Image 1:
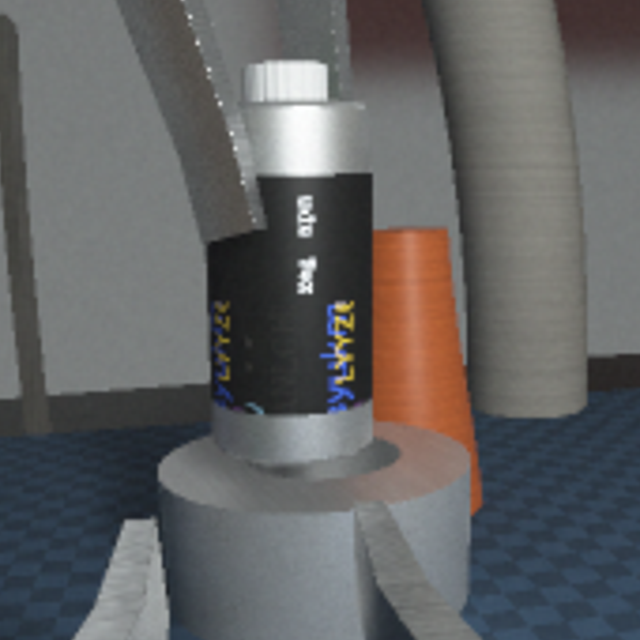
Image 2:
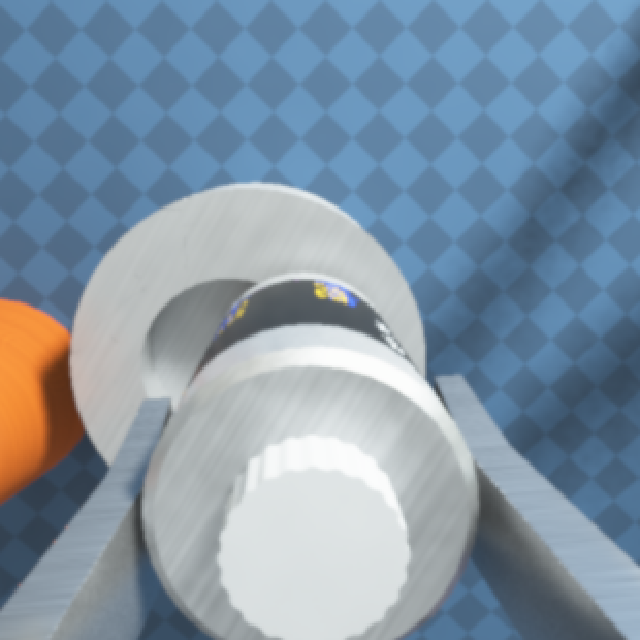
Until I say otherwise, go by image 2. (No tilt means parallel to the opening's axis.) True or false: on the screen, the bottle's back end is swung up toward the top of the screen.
True

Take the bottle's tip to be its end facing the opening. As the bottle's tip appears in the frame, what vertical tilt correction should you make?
Tip tilted up

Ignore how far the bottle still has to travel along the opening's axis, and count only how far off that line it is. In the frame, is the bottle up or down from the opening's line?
It's up from the line in the frame.

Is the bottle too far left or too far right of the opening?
right

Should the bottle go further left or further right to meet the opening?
left
